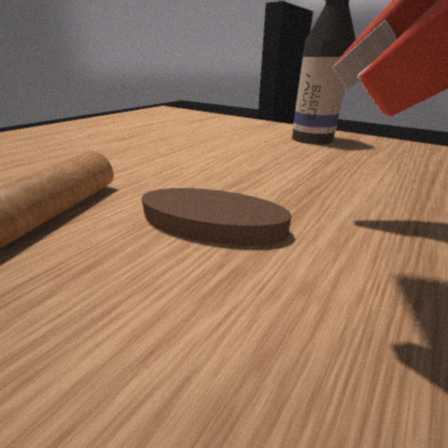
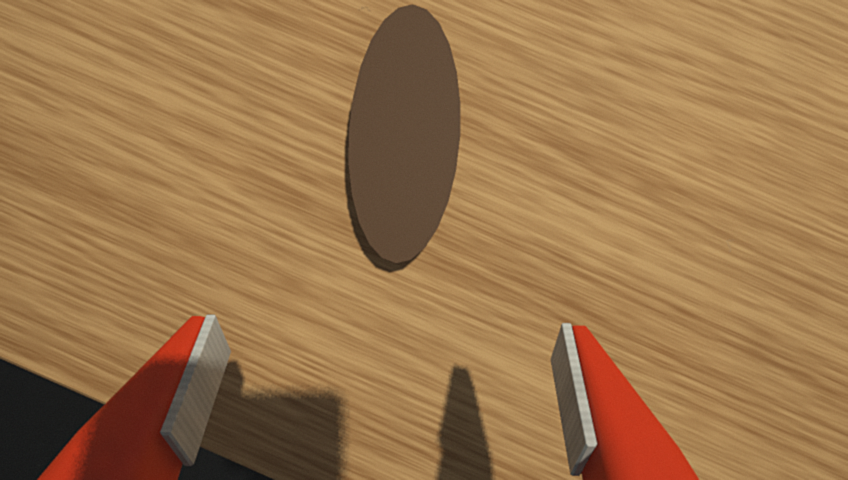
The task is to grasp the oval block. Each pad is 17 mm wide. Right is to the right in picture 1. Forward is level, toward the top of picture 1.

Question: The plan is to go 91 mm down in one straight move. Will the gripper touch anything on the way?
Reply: Yes.
